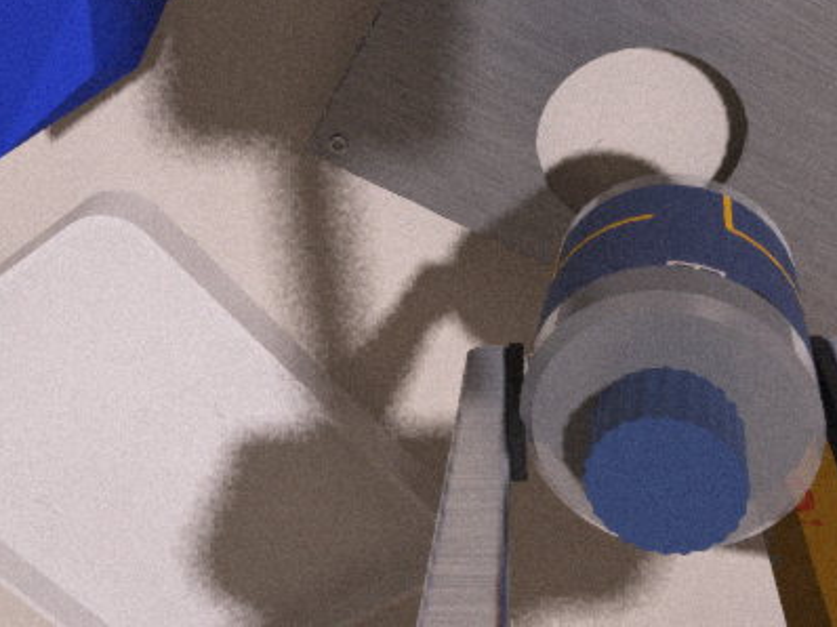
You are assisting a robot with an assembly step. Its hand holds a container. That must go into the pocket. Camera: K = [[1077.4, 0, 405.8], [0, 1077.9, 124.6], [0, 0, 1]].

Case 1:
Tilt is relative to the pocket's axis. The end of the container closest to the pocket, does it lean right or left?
It leans right.

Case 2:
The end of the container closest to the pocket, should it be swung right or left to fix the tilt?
It should be swung left.

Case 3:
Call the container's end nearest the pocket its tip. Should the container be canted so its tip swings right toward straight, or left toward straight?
Left

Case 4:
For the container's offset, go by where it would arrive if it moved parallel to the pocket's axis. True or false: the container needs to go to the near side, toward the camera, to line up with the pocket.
True

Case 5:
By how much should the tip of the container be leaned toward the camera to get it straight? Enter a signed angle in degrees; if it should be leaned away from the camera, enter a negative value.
12°

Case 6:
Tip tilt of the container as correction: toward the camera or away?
As correction, the tip should be tilted 12° toward the camera.
